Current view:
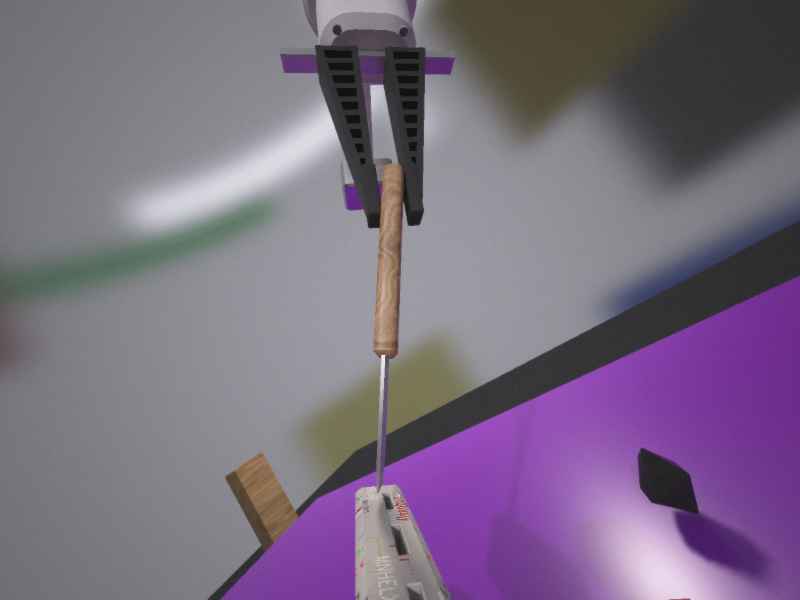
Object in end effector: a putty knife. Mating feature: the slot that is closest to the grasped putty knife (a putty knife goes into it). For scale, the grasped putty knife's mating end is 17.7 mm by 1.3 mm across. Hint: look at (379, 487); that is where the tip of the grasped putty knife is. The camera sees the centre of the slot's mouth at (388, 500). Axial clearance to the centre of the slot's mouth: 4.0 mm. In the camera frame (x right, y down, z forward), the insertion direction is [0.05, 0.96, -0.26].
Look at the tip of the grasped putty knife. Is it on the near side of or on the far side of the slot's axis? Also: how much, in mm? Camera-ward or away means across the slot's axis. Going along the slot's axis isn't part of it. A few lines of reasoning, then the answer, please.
Tip at (379, 487), slot at (388, 500)
Gap along the axis ≈ 4.0 mm
Pushed straight in, it lands at (380, 500)
Its miss has a component of 0.5 px to the far side
Scale that way ≈ 0.88 px/mm
Offset = 0.5 / 0.88 = 0.6 mm
=> 0.6 mm to the far side
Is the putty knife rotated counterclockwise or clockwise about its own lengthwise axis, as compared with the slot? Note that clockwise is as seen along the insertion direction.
Clockwise
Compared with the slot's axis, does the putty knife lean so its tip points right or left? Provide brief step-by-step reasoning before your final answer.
Tip at (379, 487)
50 mm back along its center line: (386, 347)
If it were straight, that would be at (375, 347)
The difference has a component of 10.5 px right
At about 2.53 px/mm, that's 10.5 / 2.53 = 4.2 mm
Its tail end leans asin(4.2 / 50) = 5° that way, so its tip points left
=> Left
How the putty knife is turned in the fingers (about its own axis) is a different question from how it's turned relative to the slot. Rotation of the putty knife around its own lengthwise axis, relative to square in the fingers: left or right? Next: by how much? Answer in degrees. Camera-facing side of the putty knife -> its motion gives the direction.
10° left
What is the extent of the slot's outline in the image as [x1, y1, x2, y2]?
[382, 492, 394, 509]
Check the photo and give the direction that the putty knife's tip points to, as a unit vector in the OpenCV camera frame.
[-0.03, 0.96, -0.27]
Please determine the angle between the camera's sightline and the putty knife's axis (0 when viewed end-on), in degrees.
76
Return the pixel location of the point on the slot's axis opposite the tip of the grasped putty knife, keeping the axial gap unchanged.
(387, 487)
